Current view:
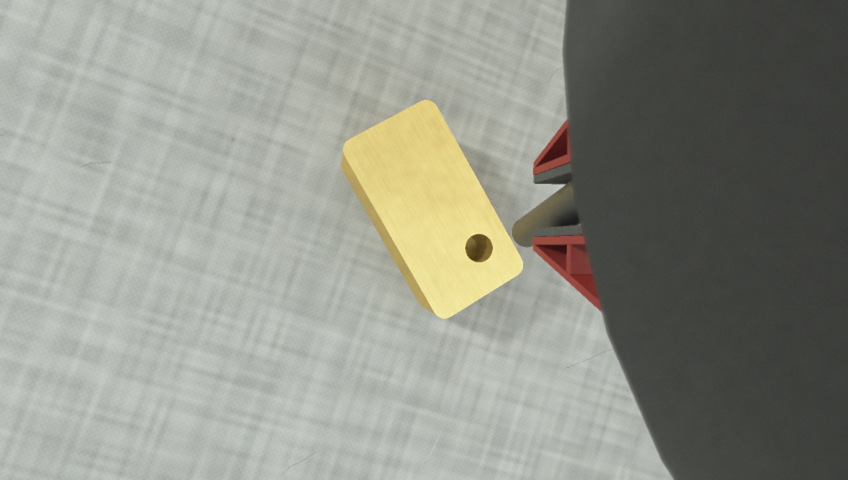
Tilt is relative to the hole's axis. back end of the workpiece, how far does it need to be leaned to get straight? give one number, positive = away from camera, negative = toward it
+7°
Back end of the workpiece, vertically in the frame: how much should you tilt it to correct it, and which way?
7°, down
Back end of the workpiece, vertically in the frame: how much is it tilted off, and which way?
7°, up
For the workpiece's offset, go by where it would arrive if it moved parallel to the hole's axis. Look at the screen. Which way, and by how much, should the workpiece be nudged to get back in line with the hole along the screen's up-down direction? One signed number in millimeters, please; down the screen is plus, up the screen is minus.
+4.2 mm
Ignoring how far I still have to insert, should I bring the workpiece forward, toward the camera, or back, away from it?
I should bring it forward.
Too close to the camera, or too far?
Too far.
